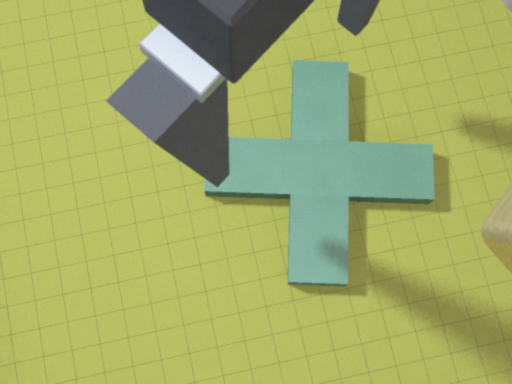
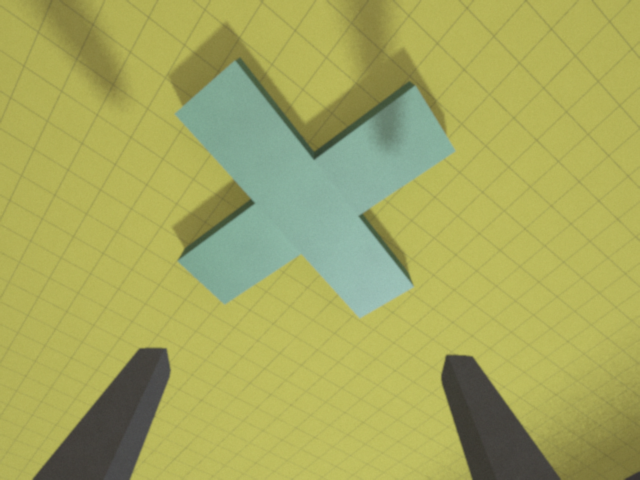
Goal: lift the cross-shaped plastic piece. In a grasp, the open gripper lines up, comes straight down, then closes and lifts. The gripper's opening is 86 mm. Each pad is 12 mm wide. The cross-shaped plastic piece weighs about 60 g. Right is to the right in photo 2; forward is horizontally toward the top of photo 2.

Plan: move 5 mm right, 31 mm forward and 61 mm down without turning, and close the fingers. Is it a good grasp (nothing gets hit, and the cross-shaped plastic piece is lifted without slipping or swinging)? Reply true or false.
true

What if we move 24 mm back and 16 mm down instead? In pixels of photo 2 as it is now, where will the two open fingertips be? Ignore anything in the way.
[193, 374] and [423, 379]
